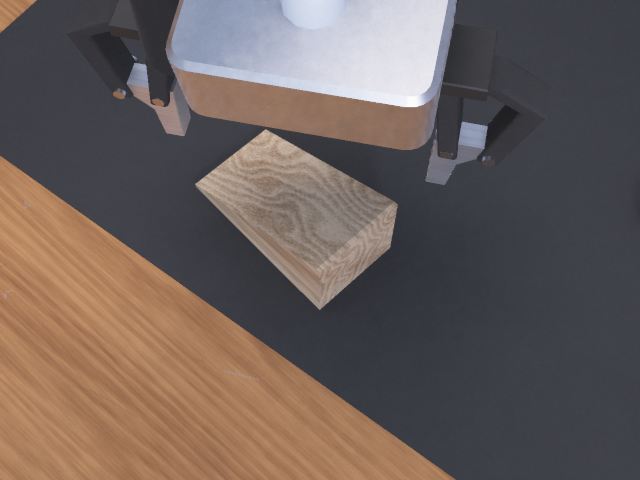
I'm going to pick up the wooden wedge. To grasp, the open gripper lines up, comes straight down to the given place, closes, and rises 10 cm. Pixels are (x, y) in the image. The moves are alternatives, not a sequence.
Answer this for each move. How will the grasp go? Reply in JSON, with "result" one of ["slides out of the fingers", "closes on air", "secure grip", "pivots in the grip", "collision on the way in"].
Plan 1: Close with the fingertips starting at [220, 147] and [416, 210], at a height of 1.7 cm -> {"result": "slides out of the fingers"}
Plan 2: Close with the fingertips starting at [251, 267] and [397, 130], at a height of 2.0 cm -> {"result": "secure grip"}
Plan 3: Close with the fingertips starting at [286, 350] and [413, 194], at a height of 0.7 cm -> {"result": "secure grip"}
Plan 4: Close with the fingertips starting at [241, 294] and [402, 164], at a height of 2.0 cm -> {"result": "secure grip"}
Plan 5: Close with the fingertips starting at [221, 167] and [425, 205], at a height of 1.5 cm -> {"result": "slides out of the fingers"}
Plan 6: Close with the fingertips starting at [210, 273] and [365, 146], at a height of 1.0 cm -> {"result": "secure grip"}
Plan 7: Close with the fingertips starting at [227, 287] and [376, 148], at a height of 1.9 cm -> {"result": "secure grip"}
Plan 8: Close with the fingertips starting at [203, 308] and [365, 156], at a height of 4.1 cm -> {"result": "closes on air"}
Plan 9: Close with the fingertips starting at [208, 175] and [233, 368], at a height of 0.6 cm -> {"result": "slides out of the fingers"}
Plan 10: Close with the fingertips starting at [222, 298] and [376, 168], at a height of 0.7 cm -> {"result": "secure grip"}
